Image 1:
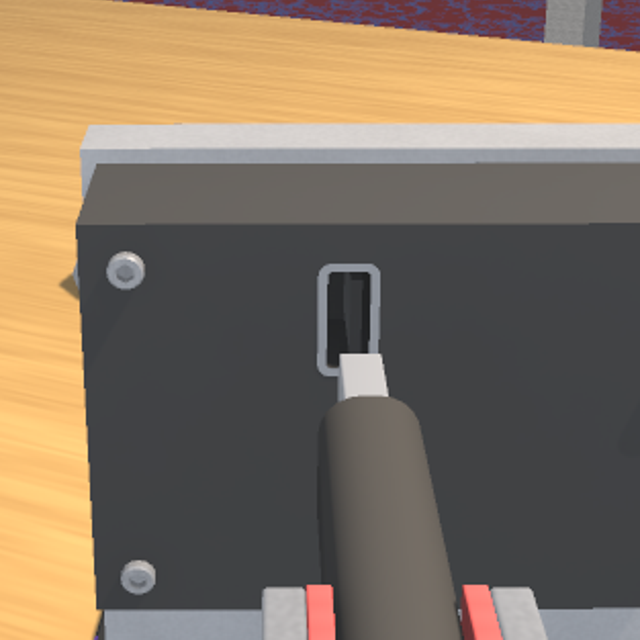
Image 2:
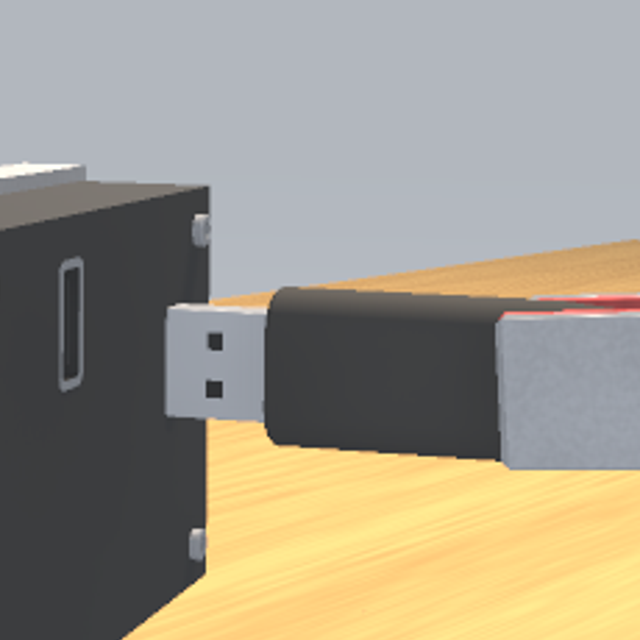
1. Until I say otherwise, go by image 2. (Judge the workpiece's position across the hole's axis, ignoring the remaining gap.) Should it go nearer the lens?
Yes
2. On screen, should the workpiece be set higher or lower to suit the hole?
higher
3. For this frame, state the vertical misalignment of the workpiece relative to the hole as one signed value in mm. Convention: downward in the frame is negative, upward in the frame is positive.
-3.3 mm
